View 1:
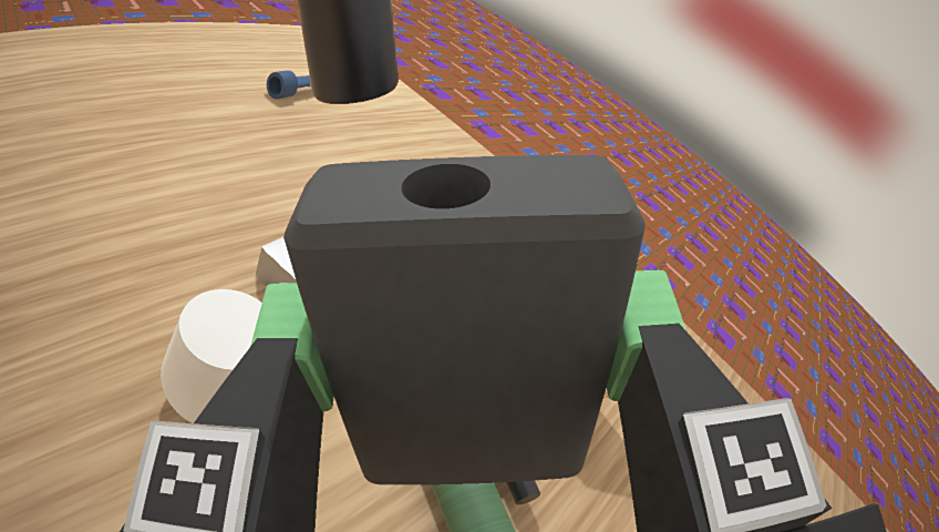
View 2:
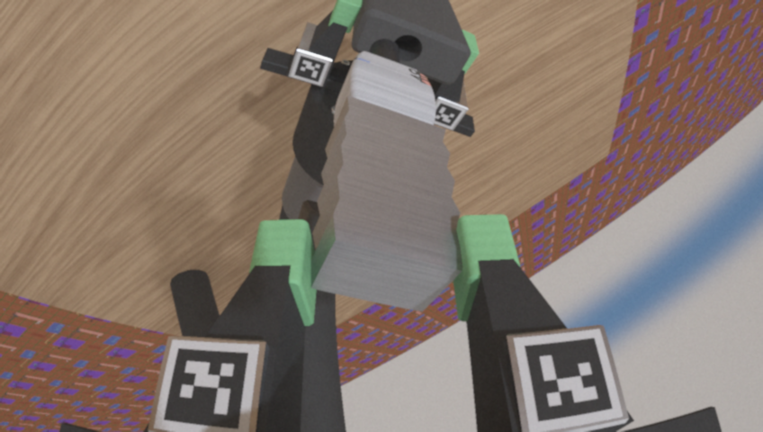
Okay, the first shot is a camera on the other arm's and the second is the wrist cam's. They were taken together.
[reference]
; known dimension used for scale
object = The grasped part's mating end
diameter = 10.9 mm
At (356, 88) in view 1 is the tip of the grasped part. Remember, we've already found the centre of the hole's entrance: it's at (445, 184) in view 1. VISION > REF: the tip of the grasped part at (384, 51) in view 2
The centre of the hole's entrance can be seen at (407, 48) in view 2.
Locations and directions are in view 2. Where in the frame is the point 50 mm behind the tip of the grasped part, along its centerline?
(384, 131)
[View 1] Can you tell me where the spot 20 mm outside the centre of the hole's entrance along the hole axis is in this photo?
(438, 38)
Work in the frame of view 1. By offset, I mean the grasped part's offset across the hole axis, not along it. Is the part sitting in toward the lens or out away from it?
out
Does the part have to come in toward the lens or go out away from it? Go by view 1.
in
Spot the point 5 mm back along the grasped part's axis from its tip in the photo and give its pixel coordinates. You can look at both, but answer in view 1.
(350, 50)
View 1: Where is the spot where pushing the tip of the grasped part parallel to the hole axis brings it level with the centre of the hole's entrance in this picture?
(368, 183)
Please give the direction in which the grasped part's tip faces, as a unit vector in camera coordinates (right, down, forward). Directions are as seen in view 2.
[0.00, -0.74, 0.67]
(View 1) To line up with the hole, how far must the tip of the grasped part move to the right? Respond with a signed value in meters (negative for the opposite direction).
0.0104
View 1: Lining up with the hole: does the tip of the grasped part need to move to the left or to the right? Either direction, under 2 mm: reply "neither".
Right
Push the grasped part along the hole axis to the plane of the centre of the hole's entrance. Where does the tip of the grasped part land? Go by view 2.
(383, 36)
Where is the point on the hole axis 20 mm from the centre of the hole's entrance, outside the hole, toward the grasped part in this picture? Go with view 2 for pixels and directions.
(410, 71)
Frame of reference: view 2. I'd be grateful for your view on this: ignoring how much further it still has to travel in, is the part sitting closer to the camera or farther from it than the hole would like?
closer
